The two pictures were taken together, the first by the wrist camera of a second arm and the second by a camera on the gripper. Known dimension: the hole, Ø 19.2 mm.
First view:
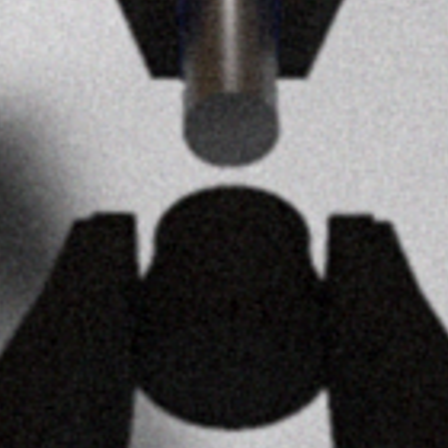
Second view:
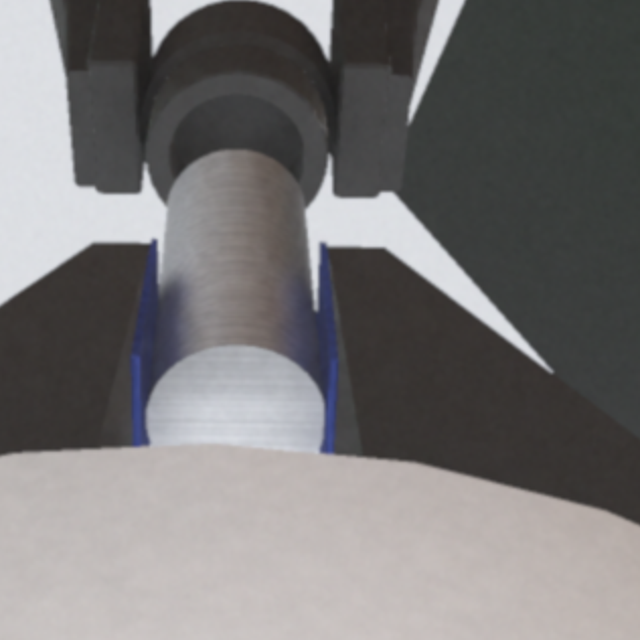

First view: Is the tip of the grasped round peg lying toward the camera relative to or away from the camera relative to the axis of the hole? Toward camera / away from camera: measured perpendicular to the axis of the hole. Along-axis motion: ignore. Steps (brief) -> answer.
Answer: The first view: tip at (231, 131), hole at (231, 241)
The second view: tip at (235, 213), hole at (236, 158)
Let g be the gap along the axis, d the offset away from the first view's camera, and s the offset to the right in the first view
s ≈ -0.3 mm
In the first view it looks 19.3 mm out along the axis: 0.71 g - 0.71 d = 19.3
In the second view it looks 6.8 mm out along the axis: 0.41 g + 0.91 d + 0.02 s = 6.8
Solving: g = 23.9 mm, d = -3.3 mm
=> Toward

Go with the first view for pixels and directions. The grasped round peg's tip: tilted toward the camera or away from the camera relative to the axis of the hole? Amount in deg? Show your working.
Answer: Tip at (231, 131)
30 mm back along its center line: (229, 31)
If it were straight, that would be at (232, 32)
The difference has a component of 1.0 px toward the camera
At about 4.45 px/mm, that's 1.0 / 4.45 = 0.2 mm
Its rear end leans asin(0.2 / 30) = 0° that way
=> 0 deg

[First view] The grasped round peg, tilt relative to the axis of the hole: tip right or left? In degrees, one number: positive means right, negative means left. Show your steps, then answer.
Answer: Tip at (231, 131)
30 mm back along its center line: (229, 31)
If it were straight, that would be at (232, 32)
The difference has a component of 2.7 px left
At about 5.16 px/mm, that's 2.7 / 5.16 = 0.5 mm
Its rear end leans asin(0.5 / 30) = 1° that way, so its tip points right
=> 1

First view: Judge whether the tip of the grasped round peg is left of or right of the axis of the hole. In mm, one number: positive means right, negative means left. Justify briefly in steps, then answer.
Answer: Tip at (231, 131), hole at (231, 241)
Gap along the axis ≈ 24.0 mm
Pushed straight in, it lands at (230, 227)
Its miss has a component of 1.6 px left
Scale that way ≈ 6.2 px/mm
Offset = 1.6 / 6.2 = 0.3 mm
=> -0.3

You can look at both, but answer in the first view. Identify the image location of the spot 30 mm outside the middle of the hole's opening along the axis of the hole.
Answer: (232, 124)

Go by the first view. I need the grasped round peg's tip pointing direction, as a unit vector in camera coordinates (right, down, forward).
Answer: [0.00, 0.76, -0.65]

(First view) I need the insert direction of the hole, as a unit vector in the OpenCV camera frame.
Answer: [-0.02, 0.75, -0.66]

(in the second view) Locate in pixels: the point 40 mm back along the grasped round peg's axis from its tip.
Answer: (236, 390)

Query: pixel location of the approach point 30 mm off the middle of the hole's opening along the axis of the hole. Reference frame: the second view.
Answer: (232, 259)

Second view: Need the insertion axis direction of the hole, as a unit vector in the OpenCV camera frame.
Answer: [0.04, -0.49, 0.87]

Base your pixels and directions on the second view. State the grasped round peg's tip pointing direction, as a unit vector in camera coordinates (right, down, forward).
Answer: [0.02, -0.48, 0.88]

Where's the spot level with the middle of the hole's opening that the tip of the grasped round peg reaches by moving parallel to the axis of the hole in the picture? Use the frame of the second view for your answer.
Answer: (238, 136)
